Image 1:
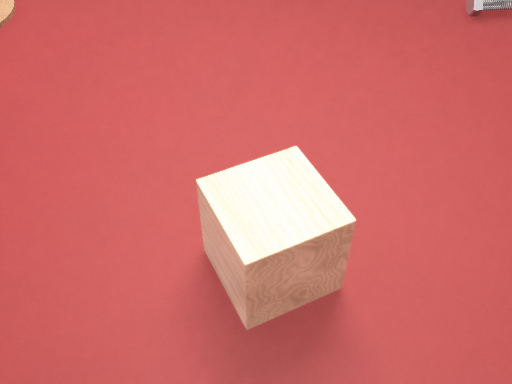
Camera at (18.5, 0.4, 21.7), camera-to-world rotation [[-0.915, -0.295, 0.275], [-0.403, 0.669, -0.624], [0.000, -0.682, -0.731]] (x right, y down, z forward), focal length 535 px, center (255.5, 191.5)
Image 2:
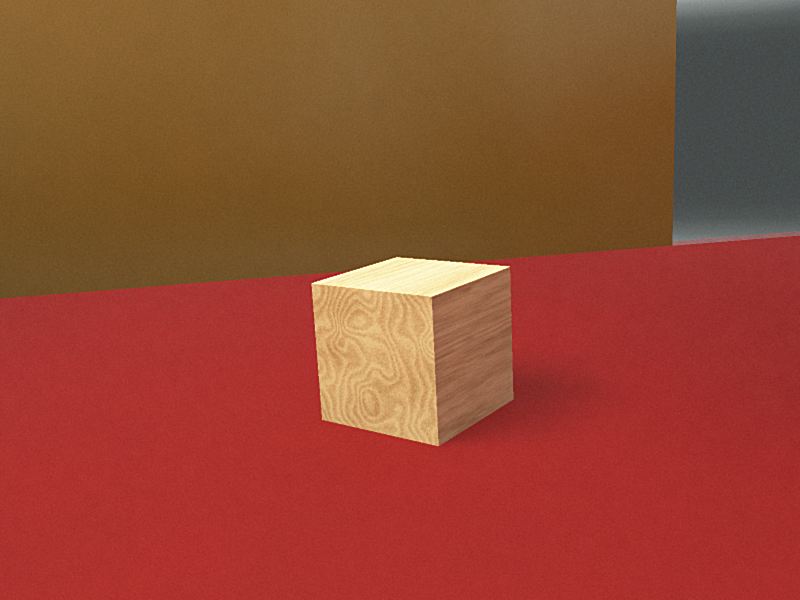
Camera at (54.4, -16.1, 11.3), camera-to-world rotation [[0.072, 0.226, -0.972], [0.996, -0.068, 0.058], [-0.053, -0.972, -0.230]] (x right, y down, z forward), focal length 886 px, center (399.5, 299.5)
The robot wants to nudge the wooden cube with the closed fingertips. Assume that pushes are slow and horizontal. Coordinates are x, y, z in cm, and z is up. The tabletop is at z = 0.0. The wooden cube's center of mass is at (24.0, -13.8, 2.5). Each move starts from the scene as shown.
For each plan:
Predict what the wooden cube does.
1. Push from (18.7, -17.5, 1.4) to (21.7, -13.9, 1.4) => It slides, and turns clockwise by about 25° (seen from above).
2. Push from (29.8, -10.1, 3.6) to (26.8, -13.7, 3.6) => It slides, and turns clockwise by about 25° (seen from above).
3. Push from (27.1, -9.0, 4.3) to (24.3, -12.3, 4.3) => It slides, and turns counterclockwise by about 20° (seen from above).
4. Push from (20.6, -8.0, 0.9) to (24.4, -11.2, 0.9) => It slides, and turns clockwise by about 35° (seen from above).
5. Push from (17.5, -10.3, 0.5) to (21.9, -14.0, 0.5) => It slides, and turns counterclockwise by about 5° (seen from above).
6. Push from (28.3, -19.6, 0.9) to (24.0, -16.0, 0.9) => It slides, and turns clockwise by about 40° (seen from above).
